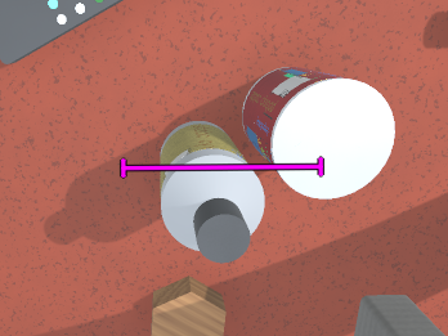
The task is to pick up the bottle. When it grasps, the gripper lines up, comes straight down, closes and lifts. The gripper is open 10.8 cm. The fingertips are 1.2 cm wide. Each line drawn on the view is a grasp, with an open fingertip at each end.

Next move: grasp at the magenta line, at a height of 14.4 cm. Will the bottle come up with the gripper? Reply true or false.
false
